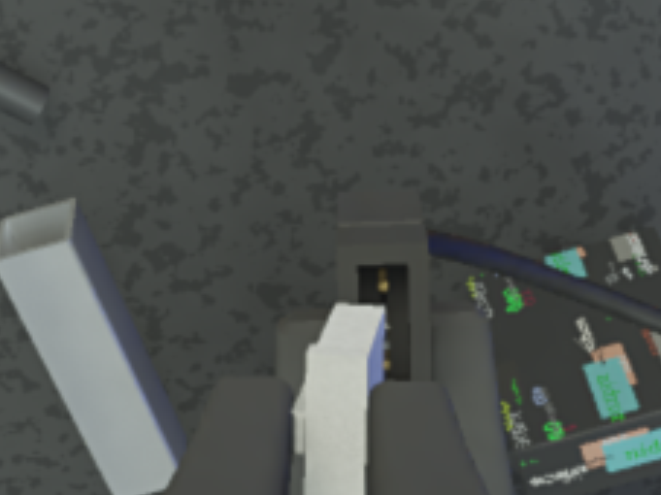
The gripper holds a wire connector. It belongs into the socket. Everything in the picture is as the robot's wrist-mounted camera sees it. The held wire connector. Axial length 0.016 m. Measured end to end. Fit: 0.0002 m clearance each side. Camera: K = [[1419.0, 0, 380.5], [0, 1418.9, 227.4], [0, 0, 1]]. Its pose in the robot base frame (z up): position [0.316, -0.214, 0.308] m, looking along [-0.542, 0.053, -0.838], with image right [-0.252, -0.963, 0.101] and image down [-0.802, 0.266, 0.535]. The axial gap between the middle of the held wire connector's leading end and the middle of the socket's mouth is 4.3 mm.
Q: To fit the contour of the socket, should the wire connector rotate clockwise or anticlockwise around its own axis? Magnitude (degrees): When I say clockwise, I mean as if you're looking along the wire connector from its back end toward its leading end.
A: anticlockwise, 3 degrees
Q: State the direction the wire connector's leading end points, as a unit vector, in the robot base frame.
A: [-0.34, -0.12, -0.93]
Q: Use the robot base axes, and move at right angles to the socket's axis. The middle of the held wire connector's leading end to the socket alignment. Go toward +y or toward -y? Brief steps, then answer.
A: Move to the right ≈ 2.6 mm, along [-0.22, -0.97, 0.07]
Move away from the viewer ≈ -2.3 mm, along [-0.92, 0.23, 0.31]
y: 2.6 × -0.97 + -2.3 × 0.23 = -3.1 mm
Final answer: -y
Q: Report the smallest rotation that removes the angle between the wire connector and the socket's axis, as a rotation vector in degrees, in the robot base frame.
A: [7, -1, -2]
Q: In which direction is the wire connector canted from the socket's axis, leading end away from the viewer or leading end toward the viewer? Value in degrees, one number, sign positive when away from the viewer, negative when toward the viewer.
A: 0
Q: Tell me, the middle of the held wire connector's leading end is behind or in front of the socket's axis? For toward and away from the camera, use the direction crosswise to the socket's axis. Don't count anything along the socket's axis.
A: behind
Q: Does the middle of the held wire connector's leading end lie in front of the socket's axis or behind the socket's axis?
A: behind
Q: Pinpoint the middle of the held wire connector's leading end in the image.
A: (358, 370)
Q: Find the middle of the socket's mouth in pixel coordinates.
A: (384, 331)
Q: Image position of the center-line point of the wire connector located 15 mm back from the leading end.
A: (336, 435)
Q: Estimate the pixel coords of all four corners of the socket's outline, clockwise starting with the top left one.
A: (357, 265), (408, 263), (411, 395), (361, 397)
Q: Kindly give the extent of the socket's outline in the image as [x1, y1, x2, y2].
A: [357, 263, 411, 397]
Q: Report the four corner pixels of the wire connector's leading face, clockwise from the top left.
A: (336, 303), (384, 306), (381, 436), (333, 433)
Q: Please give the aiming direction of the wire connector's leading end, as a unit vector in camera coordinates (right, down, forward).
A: [0.11, -0.26, 0.96]
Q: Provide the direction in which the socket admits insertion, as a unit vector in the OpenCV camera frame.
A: [-0.02, -0.25, 0.97]
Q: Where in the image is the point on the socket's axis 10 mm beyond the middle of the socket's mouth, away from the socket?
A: (387, 367)
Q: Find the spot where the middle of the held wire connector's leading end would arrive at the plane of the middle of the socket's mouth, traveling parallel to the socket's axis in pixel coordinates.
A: (358, 355)
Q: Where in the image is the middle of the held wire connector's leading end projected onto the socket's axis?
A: (385, 345)
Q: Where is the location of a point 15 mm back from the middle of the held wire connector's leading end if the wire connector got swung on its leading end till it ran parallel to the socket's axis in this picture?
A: (360, 433)
